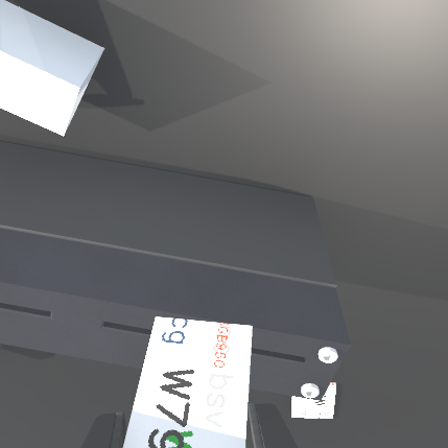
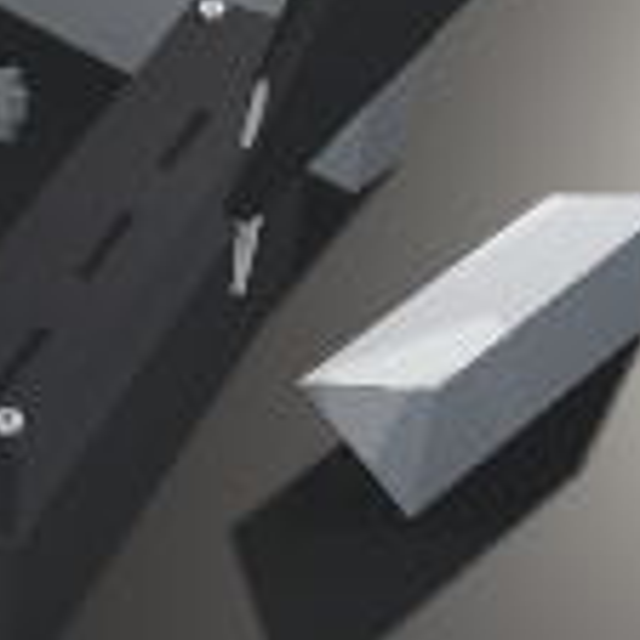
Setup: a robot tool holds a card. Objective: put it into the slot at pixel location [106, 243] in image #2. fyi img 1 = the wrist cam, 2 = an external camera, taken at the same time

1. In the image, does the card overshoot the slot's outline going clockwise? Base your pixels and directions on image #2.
No.

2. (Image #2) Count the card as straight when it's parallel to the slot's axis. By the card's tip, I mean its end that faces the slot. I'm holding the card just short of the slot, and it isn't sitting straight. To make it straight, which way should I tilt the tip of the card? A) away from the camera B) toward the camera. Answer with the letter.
A

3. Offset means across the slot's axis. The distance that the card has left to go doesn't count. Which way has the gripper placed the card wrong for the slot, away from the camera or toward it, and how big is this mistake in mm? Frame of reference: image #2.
Toward the camera, 24.7 mm.

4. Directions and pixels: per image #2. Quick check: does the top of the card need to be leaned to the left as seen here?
No.

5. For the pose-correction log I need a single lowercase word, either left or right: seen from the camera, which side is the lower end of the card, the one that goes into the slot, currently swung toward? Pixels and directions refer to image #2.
right

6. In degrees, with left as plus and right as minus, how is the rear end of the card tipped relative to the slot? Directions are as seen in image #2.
+3°

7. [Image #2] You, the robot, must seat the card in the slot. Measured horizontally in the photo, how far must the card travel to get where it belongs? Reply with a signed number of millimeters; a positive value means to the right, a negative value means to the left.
-26.9 mm

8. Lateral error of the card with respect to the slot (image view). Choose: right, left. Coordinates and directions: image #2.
Right
